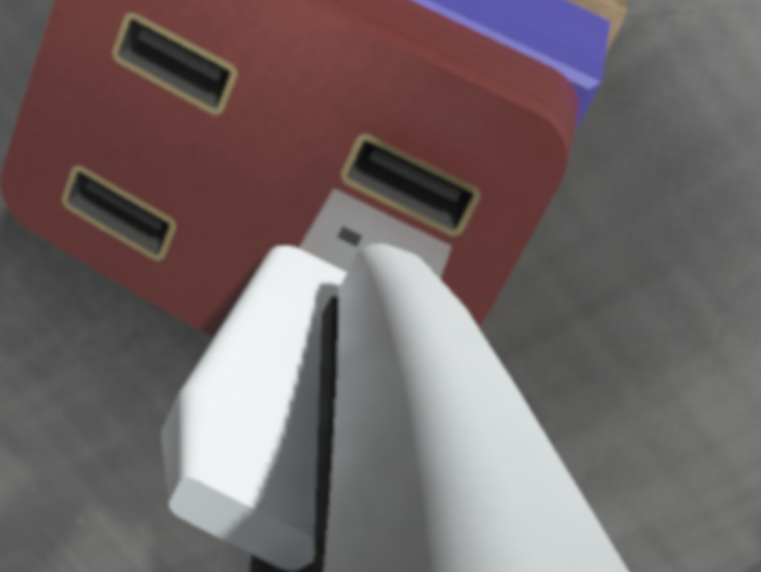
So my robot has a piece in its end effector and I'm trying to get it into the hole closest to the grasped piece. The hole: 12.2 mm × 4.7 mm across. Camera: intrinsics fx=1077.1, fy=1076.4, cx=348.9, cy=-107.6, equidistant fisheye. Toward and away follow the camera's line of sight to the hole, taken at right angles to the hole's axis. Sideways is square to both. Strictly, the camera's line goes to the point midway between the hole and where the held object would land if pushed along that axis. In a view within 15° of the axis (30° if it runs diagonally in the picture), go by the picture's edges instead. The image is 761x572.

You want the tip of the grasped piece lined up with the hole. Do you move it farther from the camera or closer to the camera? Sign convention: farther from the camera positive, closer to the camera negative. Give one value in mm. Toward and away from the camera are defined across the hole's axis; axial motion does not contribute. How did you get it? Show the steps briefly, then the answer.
Tip at x=383, y=233, hole at x=410, y=185
Gap along the axis ≈ 9.4 mm
Pushed straight in, it lands at x=406, y=195
Its miss has a component of 10.1 px farther from the camera
Scale that way ≈ 9.06 px/mm
Offset = 10.1 / 9.06 = 1.1 mm
=> -1.1
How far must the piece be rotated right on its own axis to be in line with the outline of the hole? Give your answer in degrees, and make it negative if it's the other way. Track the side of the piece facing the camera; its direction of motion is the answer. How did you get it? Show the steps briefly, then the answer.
Across its tip, its midline runs from x=324, y=204 to x=442, y=262
Matched to the hole, that would run from x=324, y=205 to x=443, y=261
So it's rolled about 1° right
=> -1
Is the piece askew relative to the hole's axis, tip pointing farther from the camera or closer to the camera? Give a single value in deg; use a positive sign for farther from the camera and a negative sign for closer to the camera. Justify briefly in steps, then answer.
Tip at x=383, y=233
30 mm back along its center line: x=275, y=458
If it were straight, that would be at x=274, y=411
The difference has a component of 43.2 px farther from the camera
At about 10.88 px/mm, that's 43.2 / 10.88 = 4.0 mm
Its tail end leans asin(4.0 / 30) = 8° that way, so its tip points closer to the camera
=> -8
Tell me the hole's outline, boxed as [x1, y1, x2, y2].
[346, 138, 475, 231]
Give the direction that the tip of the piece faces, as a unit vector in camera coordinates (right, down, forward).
[0.27, -0.26, 0.93]
